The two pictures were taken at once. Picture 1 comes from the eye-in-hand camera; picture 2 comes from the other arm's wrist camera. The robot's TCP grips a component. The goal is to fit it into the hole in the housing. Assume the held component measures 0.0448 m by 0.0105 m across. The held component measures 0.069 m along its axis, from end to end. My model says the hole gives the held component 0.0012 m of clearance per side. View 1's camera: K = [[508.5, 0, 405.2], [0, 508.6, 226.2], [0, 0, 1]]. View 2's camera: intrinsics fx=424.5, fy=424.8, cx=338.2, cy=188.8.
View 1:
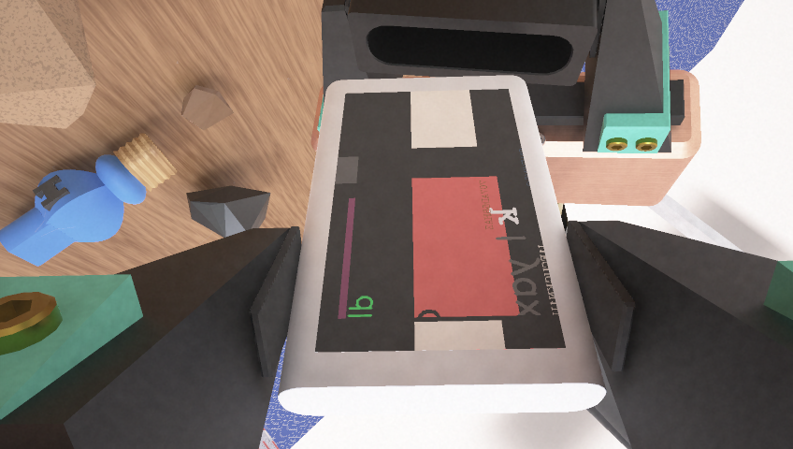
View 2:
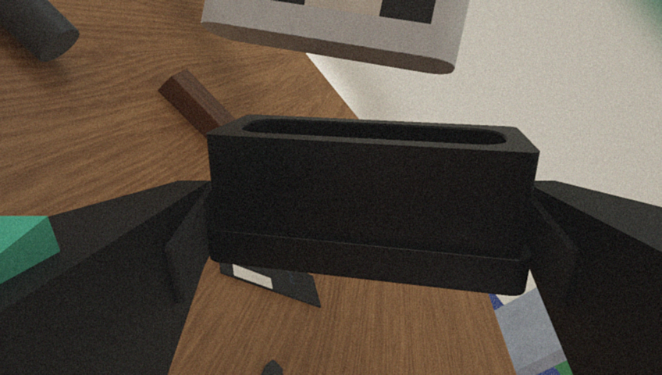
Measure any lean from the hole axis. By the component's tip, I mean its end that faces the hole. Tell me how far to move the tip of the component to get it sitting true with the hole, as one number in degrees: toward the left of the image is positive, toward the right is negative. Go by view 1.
-7°
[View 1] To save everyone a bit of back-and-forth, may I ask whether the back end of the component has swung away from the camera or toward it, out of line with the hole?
Toward
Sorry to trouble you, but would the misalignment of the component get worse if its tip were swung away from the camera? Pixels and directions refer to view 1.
Yes
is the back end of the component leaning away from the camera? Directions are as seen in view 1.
no
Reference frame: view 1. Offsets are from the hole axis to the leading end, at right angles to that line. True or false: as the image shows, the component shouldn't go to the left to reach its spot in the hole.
True
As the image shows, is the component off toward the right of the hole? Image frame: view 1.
No
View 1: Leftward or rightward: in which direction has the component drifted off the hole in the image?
Leftward
